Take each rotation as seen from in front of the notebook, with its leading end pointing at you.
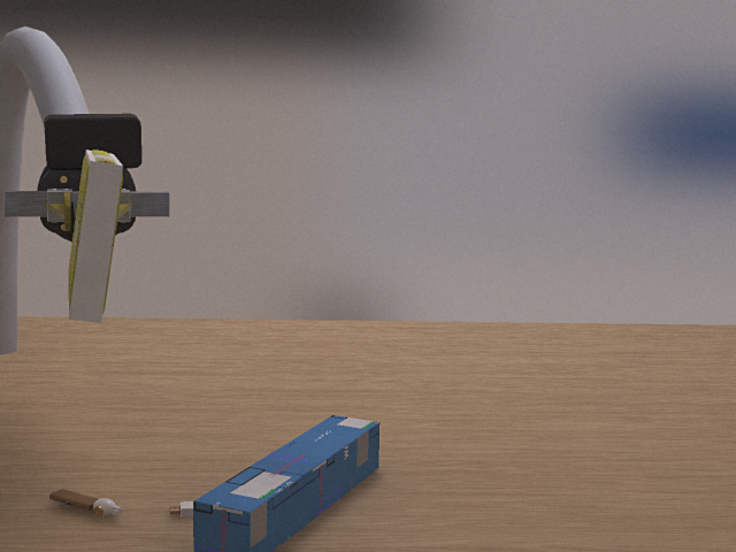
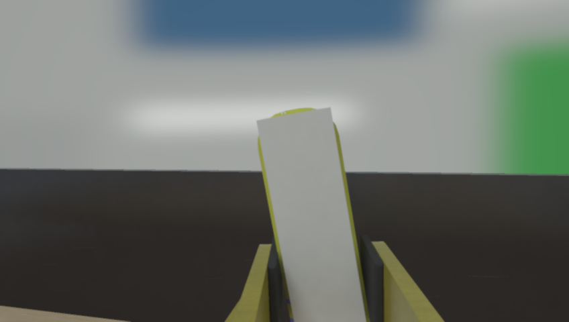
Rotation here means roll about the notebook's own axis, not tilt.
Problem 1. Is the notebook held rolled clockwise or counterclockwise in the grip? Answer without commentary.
Clockwise
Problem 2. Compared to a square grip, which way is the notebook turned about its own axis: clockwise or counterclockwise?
Clockwise
